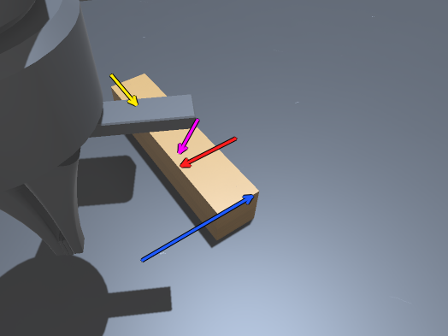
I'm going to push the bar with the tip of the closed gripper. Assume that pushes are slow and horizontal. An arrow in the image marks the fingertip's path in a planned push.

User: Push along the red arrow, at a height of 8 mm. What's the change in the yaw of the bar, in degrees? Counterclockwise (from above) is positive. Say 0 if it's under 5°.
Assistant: -22
